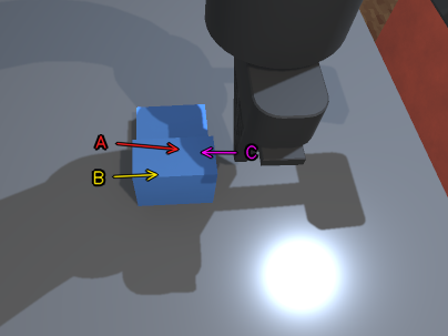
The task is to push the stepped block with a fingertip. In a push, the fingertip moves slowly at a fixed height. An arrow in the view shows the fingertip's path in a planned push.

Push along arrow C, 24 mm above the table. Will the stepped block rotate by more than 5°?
No
